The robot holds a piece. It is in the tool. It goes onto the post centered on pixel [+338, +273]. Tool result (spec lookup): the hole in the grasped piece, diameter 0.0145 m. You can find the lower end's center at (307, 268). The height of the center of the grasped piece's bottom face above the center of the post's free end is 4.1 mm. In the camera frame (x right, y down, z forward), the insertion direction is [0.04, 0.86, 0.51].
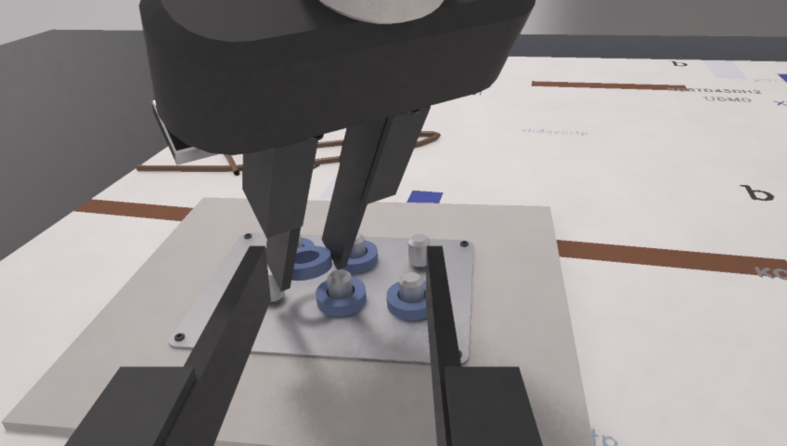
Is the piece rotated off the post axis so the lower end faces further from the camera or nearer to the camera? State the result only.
nearer
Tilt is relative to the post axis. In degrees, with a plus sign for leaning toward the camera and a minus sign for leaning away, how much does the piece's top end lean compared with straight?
-9°
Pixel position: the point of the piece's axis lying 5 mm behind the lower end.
(305, 259)
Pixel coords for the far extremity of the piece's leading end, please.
(306, 258)
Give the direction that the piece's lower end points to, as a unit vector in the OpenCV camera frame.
[0.11, 0.92, 0.38]
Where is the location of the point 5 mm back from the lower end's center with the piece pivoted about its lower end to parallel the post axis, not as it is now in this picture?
(305, 260)
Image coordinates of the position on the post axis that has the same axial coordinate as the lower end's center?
(337, 267)
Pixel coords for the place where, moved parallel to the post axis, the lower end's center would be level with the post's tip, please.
(308, 275)
